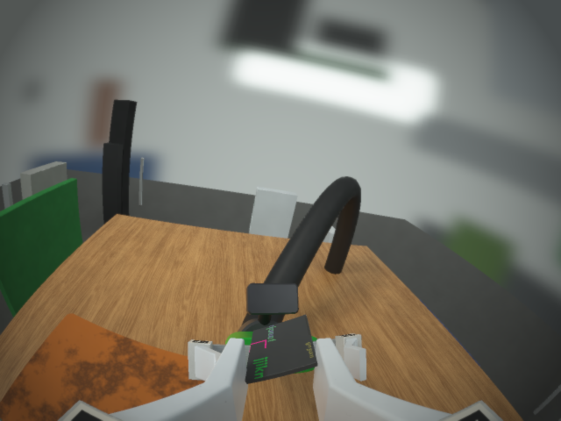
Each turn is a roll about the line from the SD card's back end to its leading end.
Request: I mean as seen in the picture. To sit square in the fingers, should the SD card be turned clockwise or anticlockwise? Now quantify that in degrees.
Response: 20° clockwise
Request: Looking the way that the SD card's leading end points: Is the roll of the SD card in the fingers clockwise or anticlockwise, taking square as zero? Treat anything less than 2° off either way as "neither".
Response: anticlockwise
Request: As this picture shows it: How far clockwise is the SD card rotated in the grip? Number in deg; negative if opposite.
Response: -20
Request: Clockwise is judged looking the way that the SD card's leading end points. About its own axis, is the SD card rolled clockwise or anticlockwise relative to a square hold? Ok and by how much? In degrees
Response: 20° anticlockwise
